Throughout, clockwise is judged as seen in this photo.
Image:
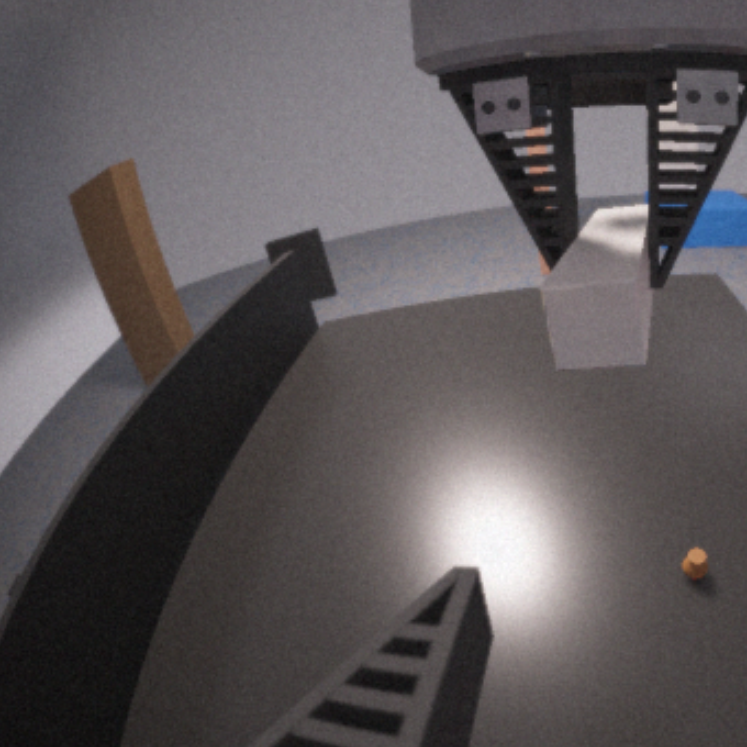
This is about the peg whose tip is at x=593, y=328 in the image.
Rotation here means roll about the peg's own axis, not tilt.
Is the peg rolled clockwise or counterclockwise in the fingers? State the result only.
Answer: counterclockwise
